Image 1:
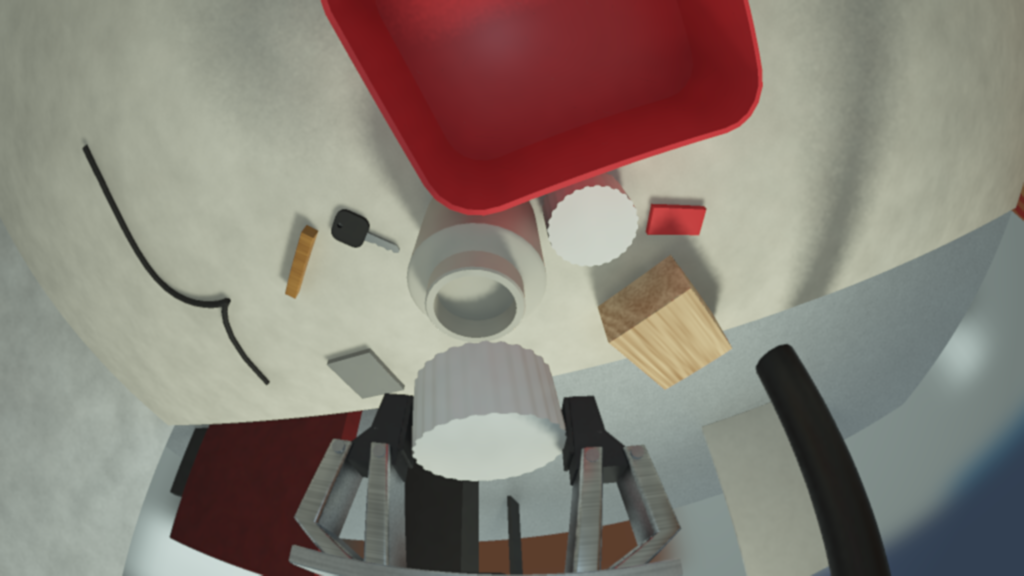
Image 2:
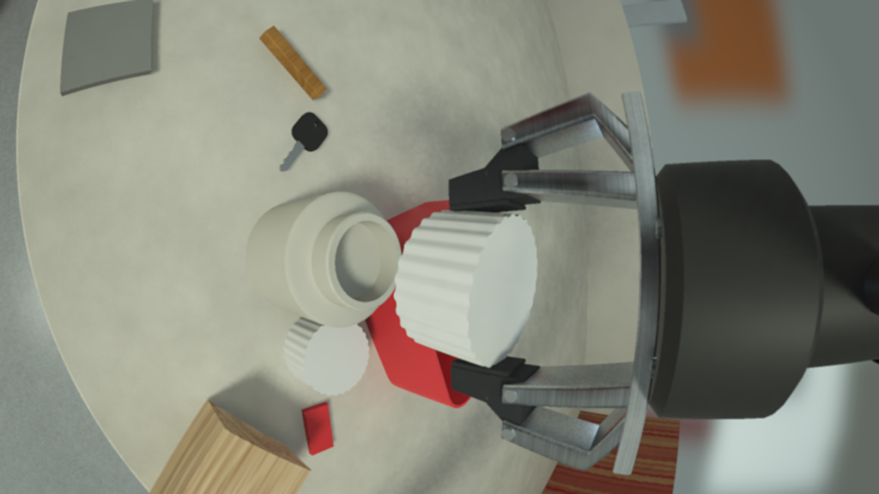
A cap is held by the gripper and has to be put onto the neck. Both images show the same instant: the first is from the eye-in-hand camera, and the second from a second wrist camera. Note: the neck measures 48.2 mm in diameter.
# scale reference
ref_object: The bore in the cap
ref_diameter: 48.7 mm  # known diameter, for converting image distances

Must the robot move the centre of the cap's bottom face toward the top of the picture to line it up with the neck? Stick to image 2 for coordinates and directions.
yes

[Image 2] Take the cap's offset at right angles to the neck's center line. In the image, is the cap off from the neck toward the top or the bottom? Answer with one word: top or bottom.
bottom

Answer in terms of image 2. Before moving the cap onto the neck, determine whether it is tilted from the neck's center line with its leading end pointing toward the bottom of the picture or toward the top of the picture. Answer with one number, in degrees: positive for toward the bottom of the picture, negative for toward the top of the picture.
-5

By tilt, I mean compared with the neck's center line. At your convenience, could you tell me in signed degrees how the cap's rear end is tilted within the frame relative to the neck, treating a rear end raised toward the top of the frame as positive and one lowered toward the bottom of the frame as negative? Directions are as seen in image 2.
-5°
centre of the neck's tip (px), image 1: (474, 309)
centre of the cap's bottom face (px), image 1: (483, 387)
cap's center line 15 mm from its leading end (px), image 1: (487, 420)
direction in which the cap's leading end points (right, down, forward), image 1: [-0.13, -0.63, 0.77]
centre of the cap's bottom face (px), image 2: (443, 278)
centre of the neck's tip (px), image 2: (368, 261)
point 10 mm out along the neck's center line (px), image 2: (382, 262)
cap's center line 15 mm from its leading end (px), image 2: (476, 285)
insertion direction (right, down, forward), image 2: [-0.80, -0.01, 0.60]
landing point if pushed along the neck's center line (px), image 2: (368, 271)
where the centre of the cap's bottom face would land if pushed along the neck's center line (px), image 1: (485, 309)
